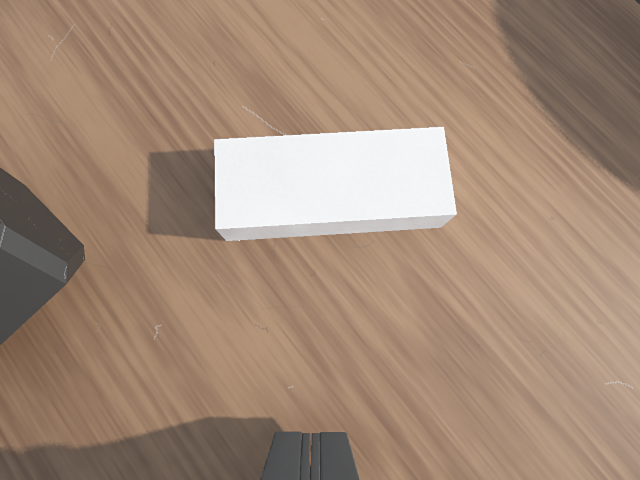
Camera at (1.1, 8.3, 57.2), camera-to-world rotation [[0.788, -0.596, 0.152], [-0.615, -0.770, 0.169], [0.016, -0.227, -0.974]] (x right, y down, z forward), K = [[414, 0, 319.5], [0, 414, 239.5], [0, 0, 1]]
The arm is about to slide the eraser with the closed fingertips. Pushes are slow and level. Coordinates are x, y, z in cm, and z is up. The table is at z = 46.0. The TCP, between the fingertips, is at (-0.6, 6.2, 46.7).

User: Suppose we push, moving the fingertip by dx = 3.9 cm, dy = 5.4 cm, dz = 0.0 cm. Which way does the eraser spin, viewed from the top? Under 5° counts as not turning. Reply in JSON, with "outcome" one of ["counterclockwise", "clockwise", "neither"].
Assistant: {"outcome": "clockwise"}

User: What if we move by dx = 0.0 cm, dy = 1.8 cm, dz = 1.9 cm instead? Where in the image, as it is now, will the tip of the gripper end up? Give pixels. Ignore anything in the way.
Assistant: (254, 409)
